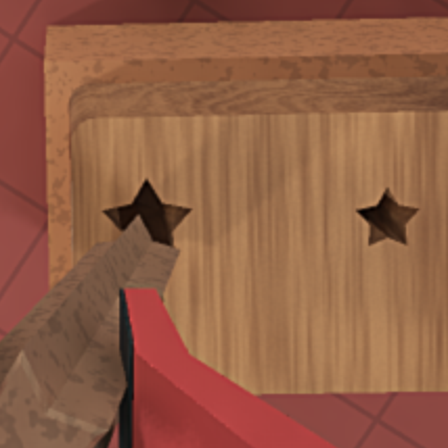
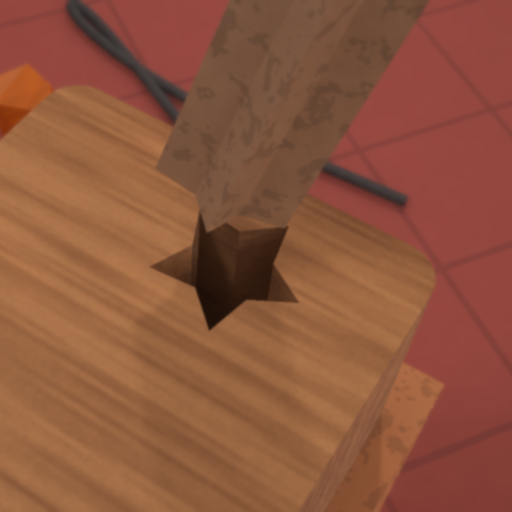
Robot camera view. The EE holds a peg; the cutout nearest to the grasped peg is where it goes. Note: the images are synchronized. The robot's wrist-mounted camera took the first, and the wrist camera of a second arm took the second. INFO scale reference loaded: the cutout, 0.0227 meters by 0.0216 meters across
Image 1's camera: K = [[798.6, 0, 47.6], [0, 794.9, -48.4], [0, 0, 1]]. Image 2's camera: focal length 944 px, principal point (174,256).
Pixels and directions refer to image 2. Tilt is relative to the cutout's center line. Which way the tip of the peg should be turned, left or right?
It should be turned to the right.

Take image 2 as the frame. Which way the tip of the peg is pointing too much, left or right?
It points too much to the left.

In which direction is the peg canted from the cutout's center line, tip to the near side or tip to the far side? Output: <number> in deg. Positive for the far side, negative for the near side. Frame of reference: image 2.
-6

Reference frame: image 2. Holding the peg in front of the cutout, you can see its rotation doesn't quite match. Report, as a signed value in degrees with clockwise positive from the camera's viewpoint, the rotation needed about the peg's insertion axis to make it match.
-2 degrees

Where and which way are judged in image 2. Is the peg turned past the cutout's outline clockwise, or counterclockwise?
clockwise

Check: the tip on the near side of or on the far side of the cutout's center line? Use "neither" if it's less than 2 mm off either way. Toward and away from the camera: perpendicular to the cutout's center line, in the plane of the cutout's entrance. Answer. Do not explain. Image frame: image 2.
Far side

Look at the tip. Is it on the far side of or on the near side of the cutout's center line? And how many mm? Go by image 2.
5 mm to the far side

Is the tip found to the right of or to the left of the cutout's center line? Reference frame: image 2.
Left
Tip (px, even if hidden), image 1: (138,260)
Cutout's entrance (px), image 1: (147,224)
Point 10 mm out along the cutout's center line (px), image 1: (152,240)
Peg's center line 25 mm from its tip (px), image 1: (122,284)
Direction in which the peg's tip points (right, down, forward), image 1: [0.23, 0.17, 0.96]
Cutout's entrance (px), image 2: (229,264)
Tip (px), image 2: (224,186)
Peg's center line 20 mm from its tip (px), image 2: (280,81)
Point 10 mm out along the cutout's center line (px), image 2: (233,223)
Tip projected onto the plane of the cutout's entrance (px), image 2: (219,237)
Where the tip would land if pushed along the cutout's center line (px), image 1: (133,239)

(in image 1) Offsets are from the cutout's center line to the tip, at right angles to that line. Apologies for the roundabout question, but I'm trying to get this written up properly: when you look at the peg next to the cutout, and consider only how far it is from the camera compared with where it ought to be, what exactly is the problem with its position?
It's too far from the camera

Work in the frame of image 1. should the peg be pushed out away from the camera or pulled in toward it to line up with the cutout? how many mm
pulled in toward the camera, 3 mm
